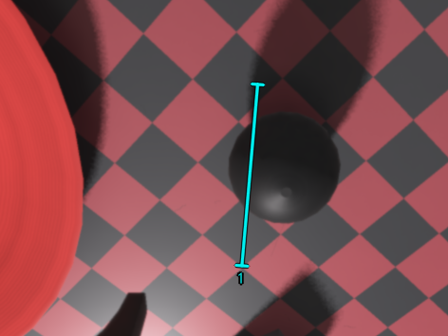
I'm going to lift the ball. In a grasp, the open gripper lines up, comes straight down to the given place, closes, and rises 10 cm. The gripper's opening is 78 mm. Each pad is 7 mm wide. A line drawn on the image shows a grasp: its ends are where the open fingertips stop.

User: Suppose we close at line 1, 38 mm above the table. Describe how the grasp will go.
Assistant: It slips out of the fingers as they lift.
